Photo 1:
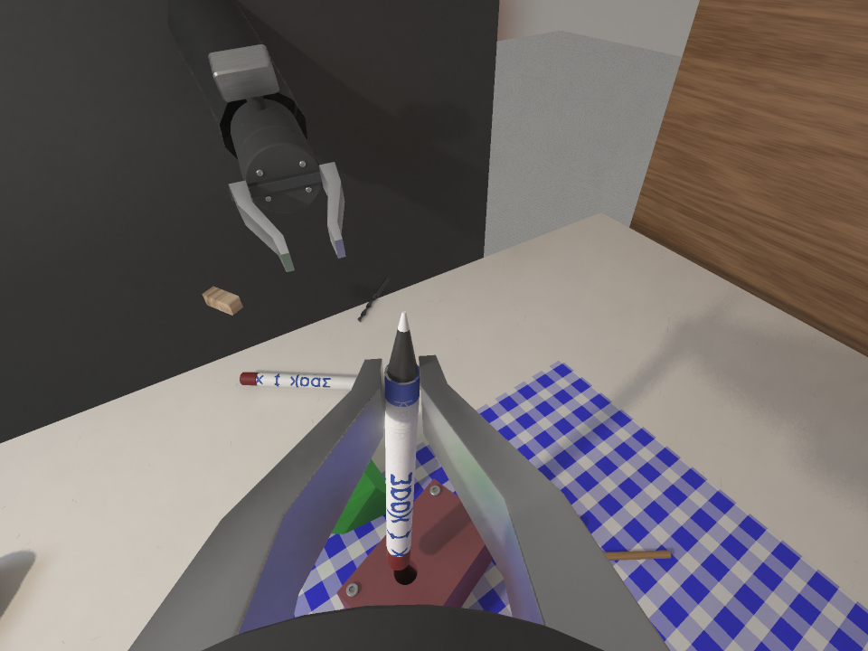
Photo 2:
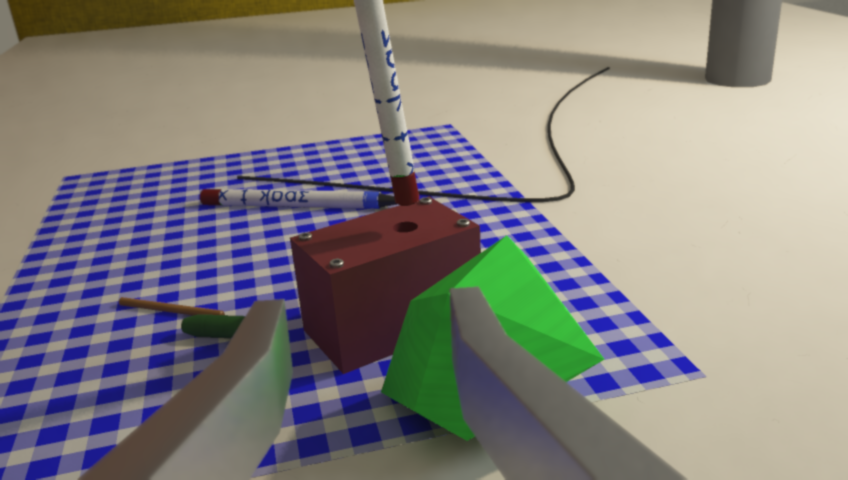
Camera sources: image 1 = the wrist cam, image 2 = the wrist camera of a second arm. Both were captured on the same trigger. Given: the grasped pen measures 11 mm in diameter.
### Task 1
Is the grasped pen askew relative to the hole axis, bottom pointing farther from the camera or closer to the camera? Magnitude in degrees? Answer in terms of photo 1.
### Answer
closer, 3 deg

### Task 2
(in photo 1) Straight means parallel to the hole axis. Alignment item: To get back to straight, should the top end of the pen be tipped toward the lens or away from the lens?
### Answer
The top end should be tipped 3° toward the lens.

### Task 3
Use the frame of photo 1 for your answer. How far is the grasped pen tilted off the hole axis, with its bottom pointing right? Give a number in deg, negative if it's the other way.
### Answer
-6

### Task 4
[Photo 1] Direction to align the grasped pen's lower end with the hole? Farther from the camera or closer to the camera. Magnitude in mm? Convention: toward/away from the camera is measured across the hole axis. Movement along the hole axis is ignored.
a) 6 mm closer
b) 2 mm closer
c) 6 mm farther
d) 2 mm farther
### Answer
b
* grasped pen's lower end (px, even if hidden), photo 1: (398, 559)
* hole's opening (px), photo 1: (405, 571)
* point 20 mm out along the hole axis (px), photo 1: (402, 556)
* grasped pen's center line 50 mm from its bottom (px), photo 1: (399, 502)
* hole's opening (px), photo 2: (405, 227)
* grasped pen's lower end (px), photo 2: (407, 201)
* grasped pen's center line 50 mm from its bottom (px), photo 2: (386, 94)
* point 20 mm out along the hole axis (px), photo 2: (402, 186)
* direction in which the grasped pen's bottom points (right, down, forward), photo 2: [0.16, 0.86, 0.48]
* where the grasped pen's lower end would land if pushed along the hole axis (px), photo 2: (409, 228)
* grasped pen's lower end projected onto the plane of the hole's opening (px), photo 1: (400, 569)

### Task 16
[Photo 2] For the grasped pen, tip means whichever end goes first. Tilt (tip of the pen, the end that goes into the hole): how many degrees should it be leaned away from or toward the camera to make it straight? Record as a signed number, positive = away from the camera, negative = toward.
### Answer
-2°

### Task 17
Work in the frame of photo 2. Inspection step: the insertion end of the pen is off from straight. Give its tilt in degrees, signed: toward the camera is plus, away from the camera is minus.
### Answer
-2°
